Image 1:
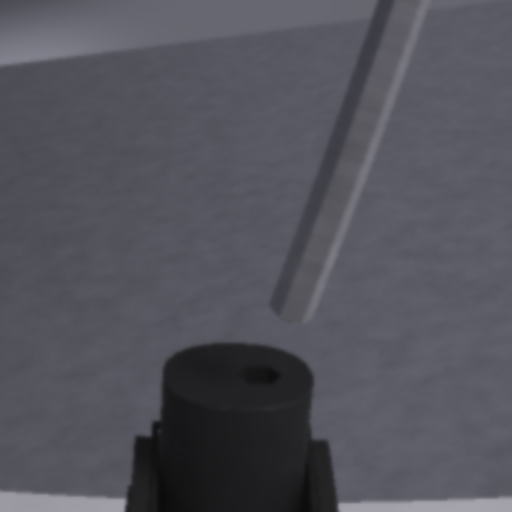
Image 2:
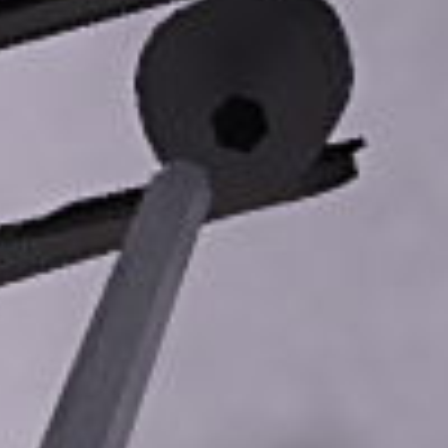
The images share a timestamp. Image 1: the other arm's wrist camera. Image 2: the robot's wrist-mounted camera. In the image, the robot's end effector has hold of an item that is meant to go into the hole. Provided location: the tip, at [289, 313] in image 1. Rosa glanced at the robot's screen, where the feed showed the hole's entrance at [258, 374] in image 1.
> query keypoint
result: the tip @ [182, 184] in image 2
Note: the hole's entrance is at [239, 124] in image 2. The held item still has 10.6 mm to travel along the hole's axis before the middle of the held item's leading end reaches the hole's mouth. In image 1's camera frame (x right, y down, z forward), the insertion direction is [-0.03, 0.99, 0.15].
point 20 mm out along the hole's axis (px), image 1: [269, 226]
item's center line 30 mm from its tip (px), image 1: [375, 81]
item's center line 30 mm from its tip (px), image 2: [112, 369]
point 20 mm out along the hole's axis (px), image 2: [205, 160]
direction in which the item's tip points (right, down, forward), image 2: [0.00, -0.45, 0.89]
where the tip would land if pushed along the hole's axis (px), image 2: [201, 163]
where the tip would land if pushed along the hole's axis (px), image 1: [283, 392]
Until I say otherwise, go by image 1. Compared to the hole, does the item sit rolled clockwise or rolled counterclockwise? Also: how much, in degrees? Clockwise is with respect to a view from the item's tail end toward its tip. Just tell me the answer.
clockwise, 4°
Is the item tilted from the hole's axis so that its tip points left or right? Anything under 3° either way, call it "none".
left
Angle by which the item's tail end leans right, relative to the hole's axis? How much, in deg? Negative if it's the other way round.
+15
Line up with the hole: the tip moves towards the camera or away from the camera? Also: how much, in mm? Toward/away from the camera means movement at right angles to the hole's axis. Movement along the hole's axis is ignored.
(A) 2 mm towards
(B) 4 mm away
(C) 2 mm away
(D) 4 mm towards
B
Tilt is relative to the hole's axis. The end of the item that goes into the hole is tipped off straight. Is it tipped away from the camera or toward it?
away
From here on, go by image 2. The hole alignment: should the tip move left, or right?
right
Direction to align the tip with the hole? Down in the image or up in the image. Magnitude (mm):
up, 4 mm
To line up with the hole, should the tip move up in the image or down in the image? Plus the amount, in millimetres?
up, 4 mm
